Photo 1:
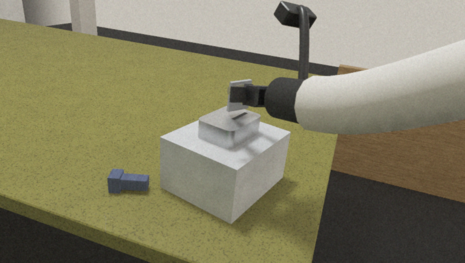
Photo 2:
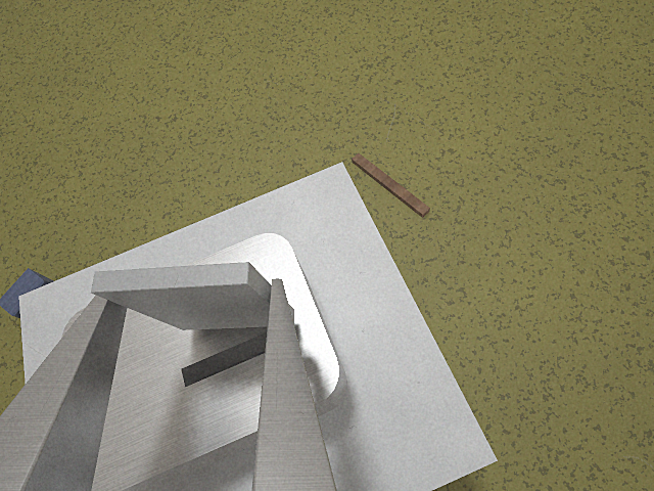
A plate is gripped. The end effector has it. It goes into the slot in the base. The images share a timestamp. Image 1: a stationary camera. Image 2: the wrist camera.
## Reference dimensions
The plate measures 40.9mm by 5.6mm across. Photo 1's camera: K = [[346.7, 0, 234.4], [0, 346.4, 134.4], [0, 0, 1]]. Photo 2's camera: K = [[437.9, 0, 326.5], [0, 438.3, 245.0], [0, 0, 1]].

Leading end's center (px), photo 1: (237, 109)
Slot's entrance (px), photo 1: (239, 115)
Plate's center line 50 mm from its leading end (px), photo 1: (241, 81)
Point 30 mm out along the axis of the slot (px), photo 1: (241, 99)
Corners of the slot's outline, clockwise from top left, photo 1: (231, 118), (244, 112), (248, 113), (234, 120)
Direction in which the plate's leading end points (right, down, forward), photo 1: [-0.11, 0.87, 0.48]
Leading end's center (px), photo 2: (238, 320)
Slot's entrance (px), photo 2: (237, 354)
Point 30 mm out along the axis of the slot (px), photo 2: (206, 334)
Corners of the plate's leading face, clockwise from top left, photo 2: (184, 314), (294, 309), (294, 325), (183, 330)
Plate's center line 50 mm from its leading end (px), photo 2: (171, 279)
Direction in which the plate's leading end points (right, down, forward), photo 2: [0.15, 0.36, 0.92]
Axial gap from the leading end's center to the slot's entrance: 7 mm
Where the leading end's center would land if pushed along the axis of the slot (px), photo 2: (244, 325)
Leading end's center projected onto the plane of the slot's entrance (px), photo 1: (237, 113)

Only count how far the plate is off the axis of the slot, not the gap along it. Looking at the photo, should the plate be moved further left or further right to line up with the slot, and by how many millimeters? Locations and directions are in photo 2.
Further left, 2 mm

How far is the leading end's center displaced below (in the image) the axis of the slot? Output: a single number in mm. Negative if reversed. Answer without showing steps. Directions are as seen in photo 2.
-11

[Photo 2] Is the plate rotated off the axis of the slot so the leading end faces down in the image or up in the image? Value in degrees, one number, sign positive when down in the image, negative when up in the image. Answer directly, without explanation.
-3.5

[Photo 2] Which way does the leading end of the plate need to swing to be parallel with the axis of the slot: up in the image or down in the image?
Down

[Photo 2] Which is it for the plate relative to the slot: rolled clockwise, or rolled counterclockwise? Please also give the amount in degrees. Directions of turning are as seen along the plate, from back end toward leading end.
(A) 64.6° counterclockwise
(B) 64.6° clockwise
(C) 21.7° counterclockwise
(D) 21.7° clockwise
D

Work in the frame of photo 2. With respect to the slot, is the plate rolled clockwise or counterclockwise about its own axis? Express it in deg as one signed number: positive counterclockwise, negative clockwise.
-21.7

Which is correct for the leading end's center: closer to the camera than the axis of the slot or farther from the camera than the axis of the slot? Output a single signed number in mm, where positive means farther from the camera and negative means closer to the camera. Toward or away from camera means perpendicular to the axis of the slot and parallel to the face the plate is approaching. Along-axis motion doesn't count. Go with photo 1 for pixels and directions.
9

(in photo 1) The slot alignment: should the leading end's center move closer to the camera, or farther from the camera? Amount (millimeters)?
Closer, 9 mm
